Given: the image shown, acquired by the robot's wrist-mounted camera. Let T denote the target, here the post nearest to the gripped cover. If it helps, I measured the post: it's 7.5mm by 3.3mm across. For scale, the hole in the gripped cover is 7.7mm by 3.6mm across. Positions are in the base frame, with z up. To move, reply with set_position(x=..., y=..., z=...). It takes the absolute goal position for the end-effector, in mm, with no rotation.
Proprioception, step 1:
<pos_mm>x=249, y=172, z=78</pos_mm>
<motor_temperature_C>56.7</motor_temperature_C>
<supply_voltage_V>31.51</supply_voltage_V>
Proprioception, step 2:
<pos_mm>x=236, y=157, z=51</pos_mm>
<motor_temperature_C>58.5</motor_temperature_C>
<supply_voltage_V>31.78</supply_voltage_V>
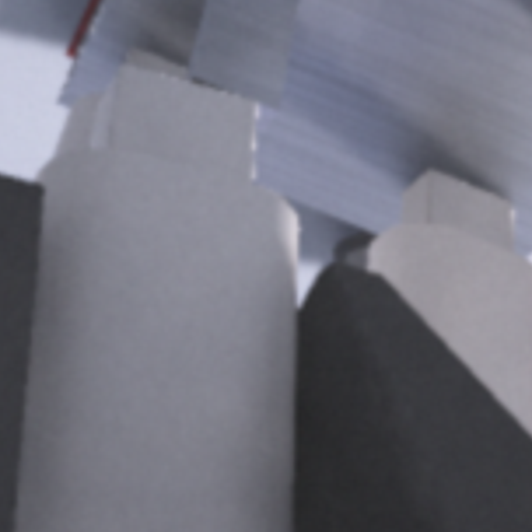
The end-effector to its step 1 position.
set_position(x=249, y=172, z=78)
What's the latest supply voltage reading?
31.78 V
